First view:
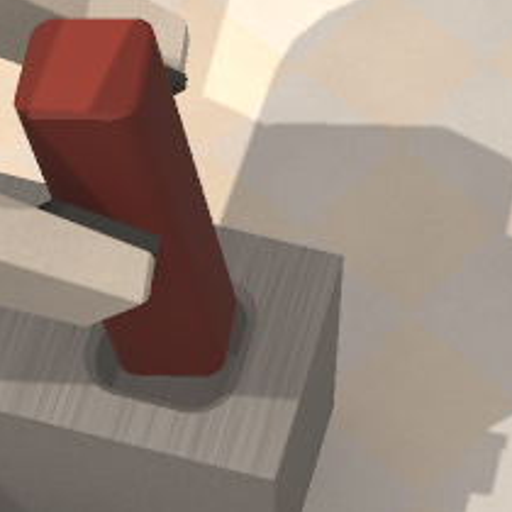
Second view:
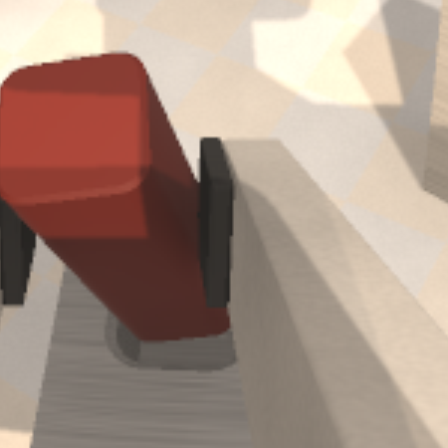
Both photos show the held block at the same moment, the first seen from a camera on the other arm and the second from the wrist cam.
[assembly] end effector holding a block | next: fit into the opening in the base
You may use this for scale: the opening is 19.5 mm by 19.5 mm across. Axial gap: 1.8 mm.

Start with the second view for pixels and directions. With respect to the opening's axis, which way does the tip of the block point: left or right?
Right
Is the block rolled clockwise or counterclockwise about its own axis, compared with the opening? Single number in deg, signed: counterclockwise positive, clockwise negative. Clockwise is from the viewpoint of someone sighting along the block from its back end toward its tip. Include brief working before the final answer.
Across its tip, its midline runs from [134, 295] to [229, 284]
Matched to the opening, that would run from [134, 289] to [229, 290]
So it's rolled about 8° counterclockwise
Answer: 8
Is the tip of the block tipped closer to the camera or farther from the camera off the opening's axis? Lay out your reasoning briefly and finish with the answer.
If it were straight, the block would be seen about 28° from end-on
It's seen about 20° from end-on
Its back end leans 28 - 20 = 8° closer to the camera, so its tip points farther from the camera
Answer: Farther
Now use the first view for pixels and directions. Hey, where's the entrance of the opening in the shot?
[171, 335]
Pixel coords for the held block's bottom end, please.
[178, 331]
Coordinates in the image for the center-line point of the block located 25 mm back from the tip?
[140, 226]
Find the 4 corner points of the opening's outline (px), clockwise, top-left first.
[125, 262], [255, 294], [217, 411], [85, 377]
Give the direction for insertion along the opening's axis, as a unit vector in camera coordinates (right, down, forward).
[-0.01, 0.40, 0.91]
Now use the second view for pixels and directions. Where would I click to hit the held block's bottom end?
[181, 290]
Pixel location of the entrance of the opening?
[181, 302]
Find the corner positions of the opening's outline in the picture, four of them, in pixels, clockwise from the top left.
[127, 245], [250, 247], [241, 363], [110, 357]
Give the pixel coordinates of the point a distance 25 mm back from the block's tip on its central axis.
[143, 235]
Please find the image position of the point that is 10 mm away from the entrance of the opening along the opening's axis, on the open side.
[172, 271]
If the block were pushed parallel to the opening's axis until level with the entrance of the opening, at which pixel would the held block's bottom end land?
[182, 295]
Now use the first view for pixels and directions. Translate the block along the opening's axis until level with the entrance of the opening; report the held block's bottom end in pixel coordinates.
[178, 337]
